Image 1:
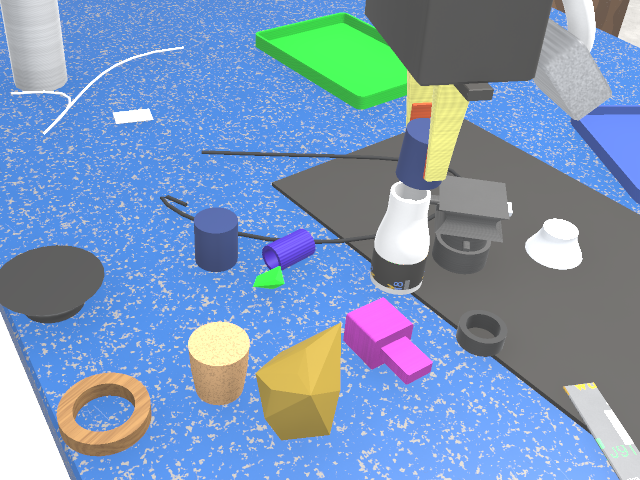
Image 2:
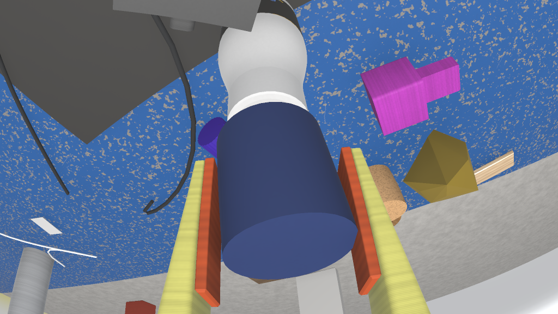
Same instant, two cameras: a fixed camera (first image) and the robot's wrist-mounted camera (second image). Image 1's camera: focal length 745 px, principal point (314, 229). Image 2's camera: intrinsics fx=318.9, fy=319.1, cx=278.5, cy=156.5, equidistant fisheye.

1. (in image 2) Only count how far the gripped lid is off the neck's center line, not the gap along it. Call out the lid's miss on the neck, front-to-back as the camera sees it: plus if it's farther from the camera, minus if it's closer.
-3.2 mm
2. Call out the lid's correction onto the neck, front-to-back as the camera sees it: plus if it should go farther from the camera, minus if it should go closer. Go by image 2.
+3.2 mm
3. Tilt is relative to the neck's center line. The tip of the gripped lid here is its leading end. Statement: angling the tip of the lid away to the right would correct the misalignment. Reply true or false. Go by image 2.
true
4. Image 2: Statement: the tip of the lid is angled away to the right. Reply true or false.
false
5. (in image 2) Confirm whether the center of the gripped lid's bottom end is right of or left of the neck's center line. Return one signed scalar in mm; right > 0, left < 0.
-0.2
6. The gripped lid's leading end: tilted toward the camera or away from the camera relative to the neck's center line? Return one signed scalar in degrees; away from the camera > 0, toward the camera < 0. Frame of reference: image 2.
3
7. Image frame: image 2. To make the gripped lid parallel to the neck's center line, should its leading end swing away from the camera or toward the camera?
toward
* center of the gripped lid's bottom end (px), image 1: (418, 175)
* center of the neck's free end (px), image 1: (410, 191)
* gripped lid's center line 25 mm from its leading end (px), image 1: (428, 140)
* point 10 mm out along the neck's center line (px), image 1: (413, 176)
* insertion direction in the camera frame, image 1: [-0.07, 0.80, 0.60]
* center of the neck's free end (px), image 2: (268, 125)
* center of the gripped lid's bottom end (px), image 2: (269, 144)
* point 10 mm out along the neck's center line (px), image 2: (271, 151)
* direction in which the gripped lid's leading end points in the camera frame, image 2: [-0.16, -0.71, 0.69]
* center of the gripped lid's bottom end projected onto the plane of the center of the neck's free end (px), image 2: (267, 117)
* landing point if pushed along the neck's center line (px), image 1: (416, 190)
